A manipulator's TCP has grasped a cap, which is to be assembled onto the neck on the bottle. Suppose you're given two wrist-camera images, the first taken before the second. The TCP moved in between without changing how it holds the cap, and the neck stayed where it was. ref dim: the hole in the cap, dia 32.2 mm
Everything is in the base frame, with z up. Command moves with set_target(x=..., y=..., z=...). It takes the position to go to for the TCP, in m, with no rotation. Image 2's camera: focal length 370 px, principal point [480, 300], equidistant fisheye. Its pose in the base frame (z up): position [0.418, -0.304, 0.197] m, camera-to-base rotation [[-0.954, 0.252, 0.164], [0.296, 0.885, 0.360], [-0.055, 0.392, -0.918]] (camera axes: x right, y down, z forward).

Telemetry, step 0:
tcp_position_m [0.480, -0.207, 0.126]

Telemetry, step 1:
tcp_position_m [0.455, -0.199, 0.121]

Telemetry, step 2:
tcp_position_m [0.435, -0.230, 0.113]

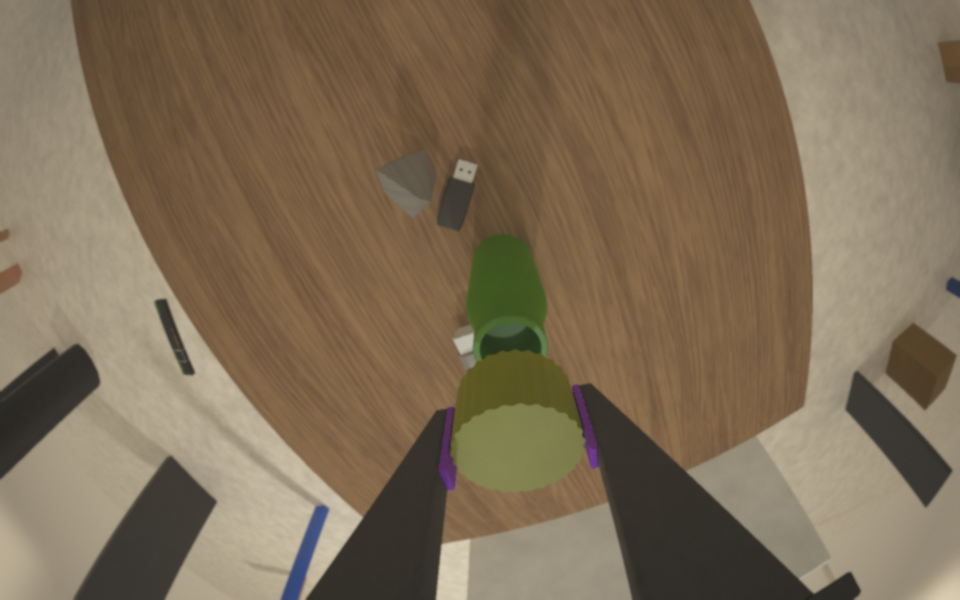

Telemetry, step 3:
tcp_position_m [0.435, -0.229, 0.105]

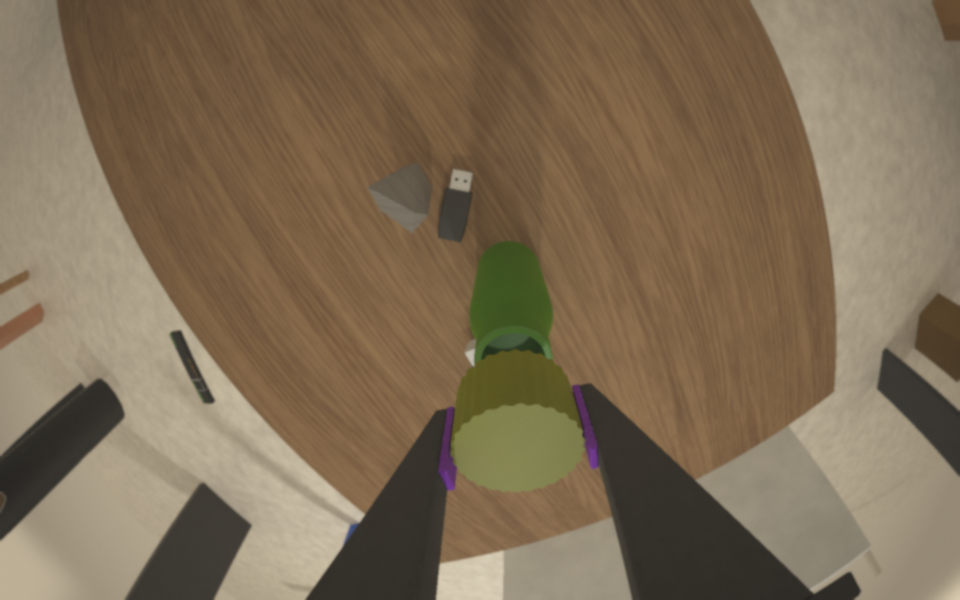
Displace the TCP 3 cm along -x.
set_target(x=0.405, y=-0.229, z=0.105)
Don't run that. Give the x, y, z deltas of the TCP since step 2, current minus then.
[0.000, 0.001, -0.008]
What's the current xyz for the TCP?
[0.435, -0.229, 0.105]
